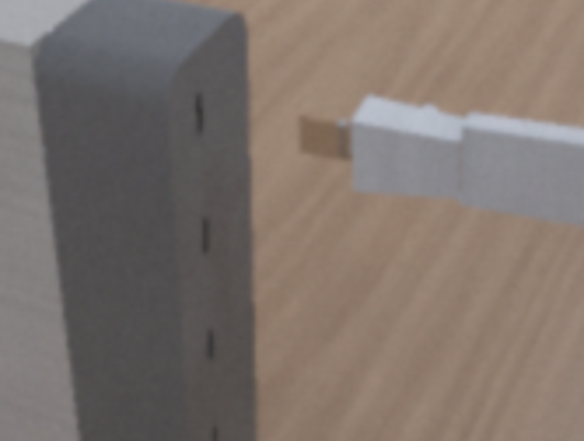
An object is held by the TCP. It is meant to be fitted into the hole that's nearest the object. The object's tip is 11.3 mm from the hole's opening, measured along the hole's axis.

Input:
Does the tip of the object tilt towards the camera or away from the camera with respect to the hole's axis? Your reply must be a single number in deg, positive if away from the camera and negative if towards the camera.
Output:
-1
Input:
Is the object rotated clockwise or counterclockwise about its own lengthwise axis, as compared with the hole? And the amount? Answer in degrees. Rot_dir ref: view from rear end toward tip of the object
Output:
Can't tell exactly from this view: somewhere between 7° clockwise and 31° counterclockwise. I'd look again from closer, or from another side.
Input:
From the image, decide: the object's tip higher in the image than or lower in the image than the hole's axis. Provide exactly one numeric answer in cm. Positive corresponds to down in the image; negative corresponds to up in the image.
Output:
-0.04
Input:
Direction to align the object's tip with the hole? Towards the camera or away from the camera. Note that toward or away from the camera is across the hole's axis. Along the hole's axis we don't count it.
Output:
Towards
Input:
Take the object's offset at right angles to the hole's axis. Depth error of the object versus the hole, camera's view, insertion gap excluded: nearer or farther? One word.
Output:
farther
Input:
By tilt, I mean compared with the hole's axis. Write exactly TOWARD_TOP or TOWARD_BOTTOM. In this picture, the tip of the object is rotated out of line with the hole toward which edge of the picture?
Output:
TOWARD_BOTTOM
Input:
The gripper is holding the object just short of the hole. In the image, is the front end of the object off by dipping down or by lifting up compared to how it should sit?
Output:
down
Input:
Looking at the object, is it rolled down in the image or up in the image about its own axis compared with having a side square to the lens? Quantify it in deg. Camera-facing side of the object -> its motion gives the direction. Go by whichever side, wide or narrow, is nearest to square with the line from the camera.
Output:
Hard to tell from this view: somewhere between 0° and 37° down. I'd look again from closer, or from another side.
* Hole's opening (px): (199, 113)
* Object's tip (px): (300, 133)
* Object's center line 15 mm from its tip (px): (435, 155)
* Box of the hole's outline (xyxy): [195, 90, 202, 136]
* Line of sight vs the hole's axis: 65°
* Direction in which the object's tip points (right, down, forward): [-0.90, -0.14, 0.40]
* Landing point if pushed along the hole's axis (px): (208, 112)
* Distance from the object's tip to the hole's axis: 0.22 cm
